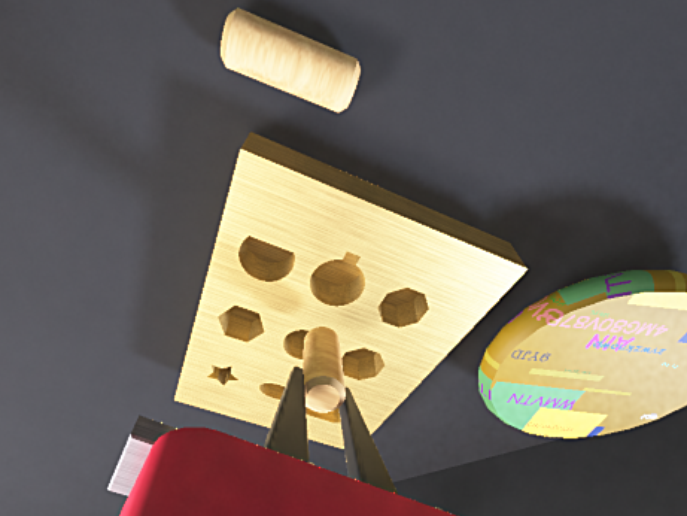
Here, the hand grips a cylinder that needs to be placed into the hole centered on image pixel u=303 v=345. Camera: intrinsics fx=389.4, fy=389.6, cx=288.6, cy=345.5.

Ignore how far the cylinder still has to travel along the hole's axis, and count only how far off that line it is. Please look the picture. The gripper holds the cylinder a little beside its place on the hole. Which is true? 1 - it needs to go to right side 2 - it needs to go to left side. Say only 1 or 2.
2
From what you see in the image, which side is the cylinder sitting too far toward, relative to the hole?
The right
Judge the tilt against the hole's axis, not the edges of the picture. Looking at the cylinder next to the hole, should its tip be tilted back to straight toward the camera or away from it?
Its tip should be tilted back toward the camera.
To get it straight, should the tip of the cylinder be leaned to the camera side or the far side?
Lean it 15° to the camera side.
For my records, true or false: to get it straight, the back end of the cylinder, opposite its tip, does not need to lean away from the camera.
False
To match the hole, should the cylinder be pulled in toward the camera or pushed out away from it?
Pushed out
